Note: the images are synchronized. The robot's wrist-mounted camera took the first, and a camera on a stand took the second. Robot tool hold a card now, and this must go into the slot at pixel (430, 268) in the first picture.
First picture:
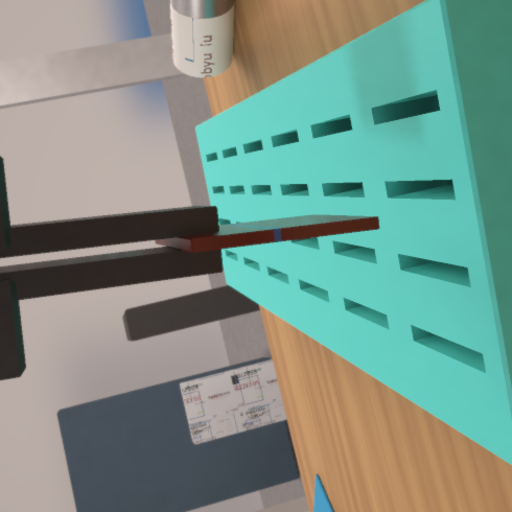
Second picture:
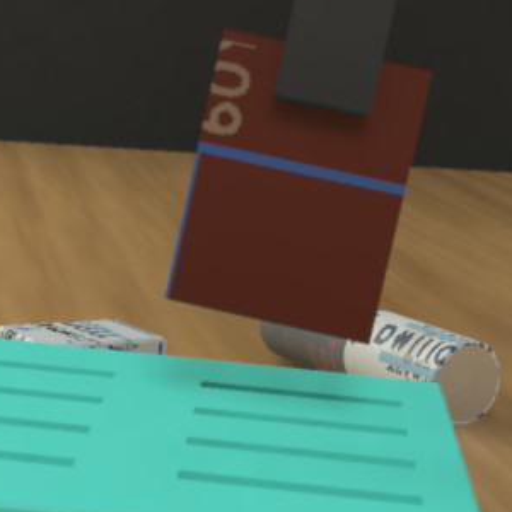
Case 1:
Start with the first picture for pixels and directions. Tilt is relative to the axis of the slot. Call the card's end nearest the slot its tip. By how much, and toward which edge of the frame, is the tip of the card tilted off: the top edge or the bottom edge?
5° toward the bottom edge
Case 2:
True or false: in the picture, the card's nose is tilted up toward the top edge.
False
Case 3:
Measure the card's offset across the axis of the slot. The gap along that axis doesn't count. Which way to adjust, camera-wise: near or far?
Near.
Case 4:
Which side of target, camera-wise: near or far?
Far.
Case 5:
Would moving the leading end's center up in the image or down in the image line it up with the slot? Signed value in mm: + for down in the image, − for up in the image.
+12
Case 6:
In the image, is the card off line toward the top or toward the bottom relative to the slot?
Toward the top
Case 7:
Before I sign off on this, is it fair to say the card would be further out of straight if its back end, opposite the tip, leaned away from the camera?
No
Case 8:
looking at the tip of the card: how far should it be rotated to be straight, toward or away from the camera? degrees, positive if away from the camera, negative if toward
-8°
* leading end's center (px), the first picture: (344, 221)
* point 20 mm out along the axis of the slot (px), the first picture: (324, 294)
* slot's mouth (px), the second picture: (300, 452)
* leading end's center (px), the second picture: (266, 321)
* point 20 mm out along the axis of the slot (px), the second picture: (317, 275)
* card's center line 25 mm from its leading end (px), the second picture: (314, 109)
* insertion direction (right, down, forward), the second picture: [-0.07, 0.98, 0.16]
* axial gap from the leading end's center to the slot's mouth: 12 mm
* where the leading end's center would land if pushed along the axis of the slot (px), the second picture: (256, 423)
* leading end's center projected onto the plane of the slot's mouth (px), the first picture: (406, 207)
